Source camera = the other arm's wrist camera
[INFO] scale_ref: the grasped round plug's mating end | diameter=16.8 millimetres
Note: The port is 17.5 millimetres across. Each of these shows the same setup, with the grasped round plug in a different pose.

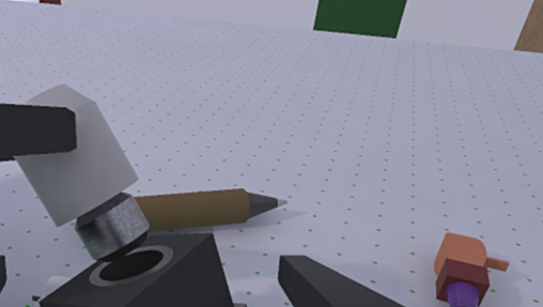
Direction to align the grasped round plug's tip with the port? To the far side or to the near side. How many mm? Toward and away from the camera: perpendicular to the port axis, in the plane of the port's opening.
0.0 mm
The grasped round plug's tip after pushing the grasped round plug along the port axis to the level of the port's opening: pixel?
x=131, y=264

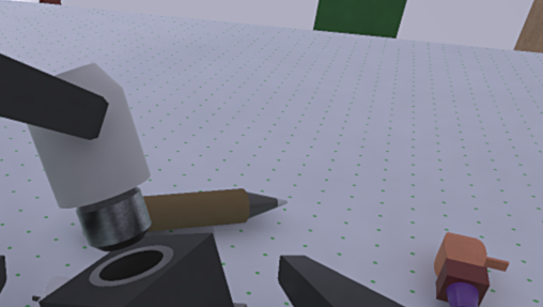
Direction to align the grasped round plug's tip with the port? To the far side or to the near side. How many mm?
Near side, 0.1 mm
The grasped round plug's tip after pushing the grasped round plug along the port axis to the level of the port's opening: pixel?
x=130, y=265
